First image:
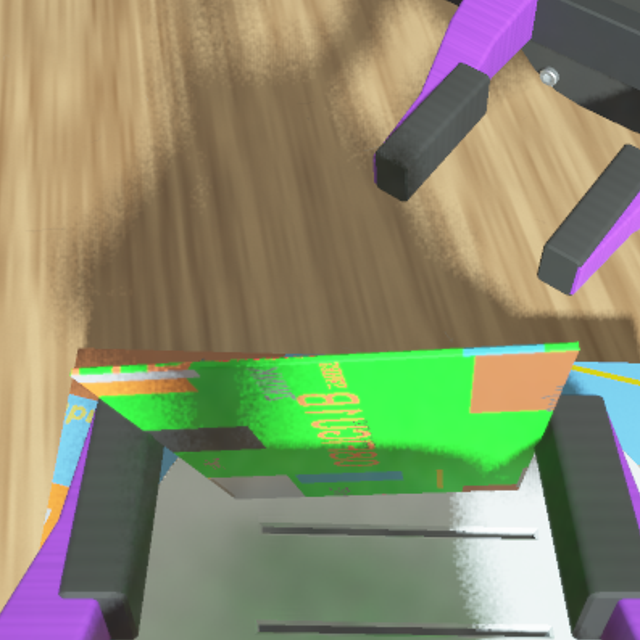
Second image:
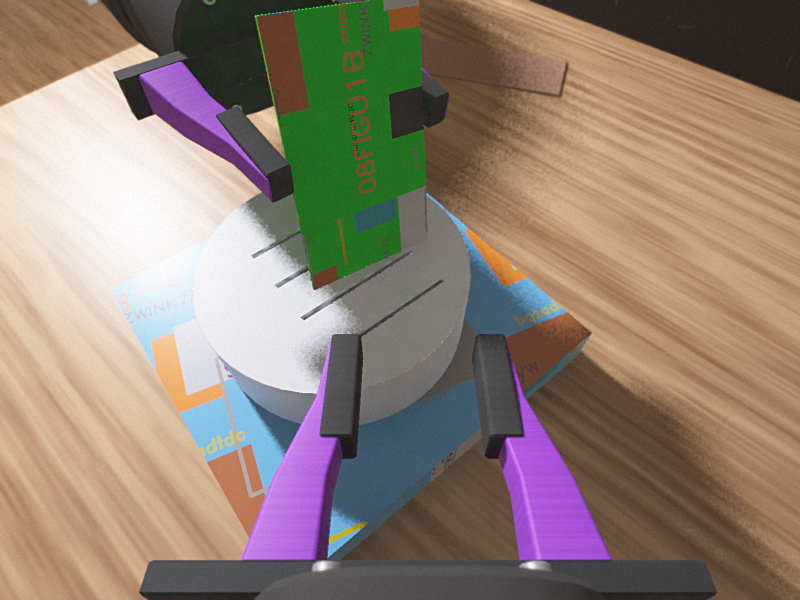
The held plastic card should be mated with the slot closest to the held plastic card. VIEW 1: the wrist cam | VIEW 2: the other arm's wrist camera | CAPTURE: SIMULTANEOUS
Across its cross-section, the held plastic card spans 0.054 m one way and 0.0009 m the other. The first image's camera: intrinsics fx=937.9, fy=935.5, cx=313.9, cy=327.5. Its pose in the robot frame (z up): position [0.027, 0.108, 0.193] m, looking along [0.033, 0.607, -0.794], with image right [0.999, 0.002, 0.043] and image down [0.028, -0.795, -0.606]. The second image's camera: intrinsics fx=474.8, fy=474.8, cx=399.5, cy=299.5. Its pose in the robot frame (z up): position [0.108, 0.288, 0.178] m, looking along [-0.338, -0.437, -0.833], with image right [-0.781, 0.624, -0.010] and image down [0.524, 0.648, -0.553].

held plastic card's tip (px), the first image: [374, 492]
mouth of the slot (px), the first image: [399, 531]
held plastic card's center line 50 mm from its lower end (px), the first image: [349, 434]
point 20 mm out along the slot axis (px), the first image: [412, 483]
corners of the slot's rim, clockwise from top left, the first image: [266, 525], [530, 531], [531, 537], [266, 531]
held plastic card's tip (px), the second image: [374, 263]
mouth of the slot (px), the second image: [360, 282]
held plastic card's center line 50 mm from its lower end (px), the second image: [359, 132]
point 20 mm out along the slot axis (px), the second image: [355, 251]
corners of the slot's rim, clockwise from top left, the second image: [304, 316], [409, 250], [411, 252], [306, 318]
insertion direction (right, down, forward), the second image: [0.01, 0.55, 0.83]
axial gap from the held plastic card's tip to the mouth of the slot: 11 mm
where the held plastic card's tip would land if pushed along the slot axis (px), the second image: [375, 279]
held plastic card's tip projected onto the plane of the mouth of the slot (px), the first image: [369, 518]
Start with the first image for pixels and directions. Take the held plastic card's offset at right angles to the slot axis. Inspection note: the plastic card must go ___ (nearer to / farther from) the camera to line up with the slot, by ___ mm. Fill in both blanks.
Nearer to, 1 mm
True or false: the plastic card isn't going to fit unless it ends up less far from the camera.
True
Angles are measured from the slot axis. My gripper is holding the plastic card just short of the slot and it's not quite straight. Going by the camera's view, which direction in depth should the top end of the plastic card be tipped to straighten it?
Away from the camera
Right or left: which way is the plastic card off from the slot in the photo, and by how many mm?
Left, 6 mm
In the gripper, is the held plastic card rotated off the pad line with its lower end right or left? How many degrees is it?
right, 8 degrees
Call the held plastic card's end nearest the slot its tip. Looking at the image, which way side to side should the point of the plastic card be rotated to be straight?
Left
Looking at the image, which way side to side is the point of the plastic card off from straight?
Right
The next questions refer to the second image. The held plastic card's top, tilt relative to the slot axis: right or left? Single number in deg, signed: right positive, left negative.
-1
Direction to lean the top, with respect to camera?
Toward the camera.
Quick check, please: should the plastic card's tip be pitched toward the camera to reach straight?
No
